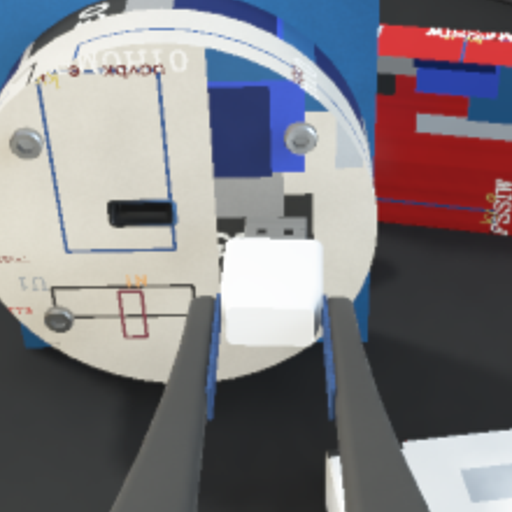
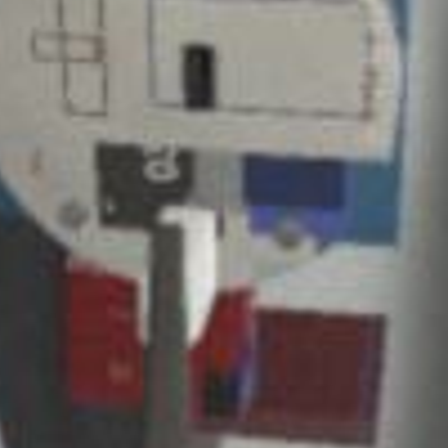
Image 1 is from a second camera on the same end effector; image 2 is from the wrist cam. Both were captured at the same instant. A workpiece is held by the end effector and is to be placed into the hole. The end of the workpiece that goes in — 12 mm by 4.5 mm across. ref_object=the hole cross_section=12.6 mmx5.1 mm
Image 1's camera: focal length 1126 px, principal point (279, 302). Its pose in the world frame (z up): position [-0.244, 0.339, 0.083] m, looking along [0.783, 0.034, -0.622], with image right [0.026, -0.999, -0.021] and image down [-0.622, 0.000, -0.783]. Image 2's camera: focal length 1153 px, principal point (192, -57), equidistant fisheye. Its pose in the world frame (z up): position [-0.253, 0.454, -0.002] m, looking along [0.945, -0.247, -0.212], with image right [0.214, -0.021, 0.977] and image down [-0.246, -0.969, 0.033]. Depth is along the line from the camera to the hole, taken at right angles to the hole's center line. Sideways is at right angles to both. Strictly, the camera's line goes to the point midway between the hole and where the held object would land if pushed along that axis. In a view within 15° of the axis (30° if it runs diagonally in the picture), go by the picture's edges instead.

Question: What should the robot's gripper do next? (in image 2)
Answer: Swing the workpiece's tail end 2° further from the camera, pivoting on its leading end. Move the workpiece 11.8 mm to the left and 24.8 mm nearer to the camera. Then slide it straight in.

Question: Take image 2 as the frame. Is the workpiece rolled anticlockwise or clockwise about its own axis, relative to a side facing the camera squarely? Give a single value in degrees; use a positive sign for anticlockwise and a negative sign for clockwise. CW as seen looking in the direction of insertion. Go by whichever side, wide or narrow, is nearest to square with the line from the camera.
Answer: 17

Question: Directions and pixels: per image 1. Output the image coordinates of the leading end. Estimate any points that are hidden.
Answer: (275, 225)

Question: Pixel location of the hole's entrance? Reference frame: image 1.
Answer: (142, 213)

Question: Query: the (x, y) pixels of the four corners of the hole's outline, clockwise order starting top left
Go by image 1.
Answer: (110, 203), (172, 202), (173, 222), (113, 224)

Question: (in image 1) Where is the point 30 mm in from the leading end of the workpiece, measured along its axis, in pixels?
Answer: (270, 316)

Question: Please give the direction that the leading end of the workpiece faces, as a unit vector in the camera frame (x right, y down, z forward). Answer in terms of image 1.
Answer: [0.03, -0.59, 0.80]

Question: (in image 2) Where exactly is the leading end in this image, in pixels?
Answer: (199, 220)

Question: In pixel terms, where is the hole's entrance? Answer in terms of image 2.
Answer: (199, 78)

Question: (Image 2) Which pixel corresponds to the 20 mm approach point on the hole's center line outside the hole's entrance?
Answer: (175, 121)

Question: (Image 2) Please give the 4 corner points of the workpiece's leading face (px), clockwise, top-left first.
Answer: (188, 192), (211, 194), (210, 248), (188, 245)

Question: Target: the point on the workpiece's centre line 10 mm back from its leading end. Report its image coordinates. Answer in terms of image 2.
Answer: (190, 245)

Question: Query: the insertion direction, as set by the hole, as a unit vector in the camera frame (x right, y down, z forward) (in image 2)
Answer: [0.21, -0.27, 0.94]

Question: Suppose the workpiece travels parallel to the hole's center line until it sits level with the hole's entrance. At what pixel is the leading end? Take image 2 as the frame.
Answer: (206, 204)

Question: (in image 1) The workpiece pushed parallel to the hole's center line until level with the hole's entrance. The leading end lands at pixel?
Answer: (275, 207)
